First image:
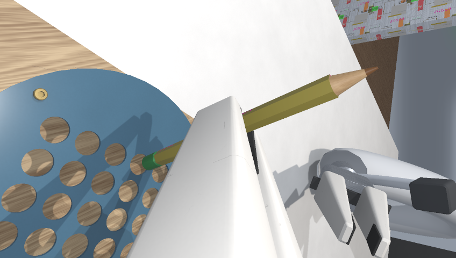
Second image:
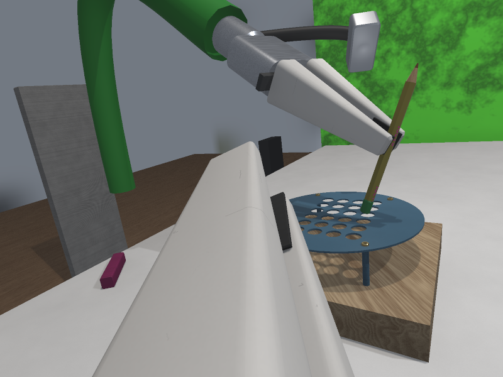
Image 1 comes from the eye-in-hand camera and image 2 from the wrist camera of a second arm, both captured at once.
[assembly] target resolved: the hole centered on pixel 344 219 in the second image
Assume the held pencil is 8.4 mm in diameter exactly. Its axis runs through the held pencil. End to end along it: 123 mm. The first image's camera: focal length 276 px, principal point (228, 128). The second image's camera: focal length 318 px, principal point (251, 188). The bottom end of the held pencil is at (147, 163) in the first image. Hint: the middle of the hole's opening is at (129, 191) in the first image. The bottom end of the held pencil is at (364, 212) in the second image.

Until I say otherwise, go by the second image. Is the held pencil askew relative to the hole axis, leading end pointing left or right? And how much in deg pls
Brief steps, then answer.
Leading end at (364, 212)
50 mm back along its center line: (384, 157)
If it were straight, that would be at (363, 155)
The difference has a component of 21.1 px right
At about 1.3 px/mm, that's 21.1 / 1.3 = 16.2 mm
Its rear end leans asin(16.2 / 50) = 19° that way, so its leading end points left
Final answer: Left, 19°
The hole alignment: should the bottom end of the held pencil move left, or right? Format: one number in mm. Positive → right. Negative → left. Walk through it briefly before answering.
Leading end at (364, 212), hole at (344, 219)
Gap along the axis ≈ 7.9 mm
Pushed straight in, it lands at (364, 220)
Its miss has a component of 19.8 px right
Scale that way ≈ 1.18 px/mm
Offset = 19.8 / 1.18 = 16.8 mm
Final answer: -16.8
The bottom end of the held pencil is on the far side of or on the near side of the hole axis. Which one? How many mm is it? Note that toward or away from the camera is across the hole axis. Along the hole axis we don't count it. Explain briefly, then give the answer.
The second image: leading end at (364, 212), hole at (344, 219)
The first image: leading end at (147, 163), hole at (129, 191)
Let g be the gap along the axis, d the offset away from the second image's camera, and s the offset to the right in the second image
s ≈ 16.8 mm
In the second image it looks 5.6 mm out along the axis: 0.93 g + 0.38 d - 0.01 s = 5.6
In the first image it looks 3.7 mm out along the axis: 0.53 g - 0.82 d - 0.22 s = 3.7
Solving: g = 7.8 mm, d = -4.0 mm
Final answer: Near side, 4.0 mm
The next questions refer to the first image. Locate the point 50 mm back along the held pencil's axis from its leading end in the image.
(208, 137)
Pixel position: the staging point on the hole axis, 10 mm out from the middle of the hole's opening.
(138, 194)
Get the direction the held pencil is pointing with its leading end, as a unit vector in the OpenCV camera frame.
[-0.74, 0.31, 0.59]
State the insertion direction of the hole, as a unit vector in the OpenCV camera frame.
[-0.75, -0.01, 0.66]
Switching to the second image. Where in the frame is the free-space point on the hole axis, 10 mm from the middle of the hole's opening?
(344, 208)
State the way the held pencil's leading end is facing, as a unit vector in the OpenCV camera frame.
[-0.20, 0.92, 0.34]
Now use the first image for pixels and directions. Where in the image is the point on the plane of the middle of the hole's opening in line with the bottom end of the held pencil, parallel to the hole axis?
(139, 162)
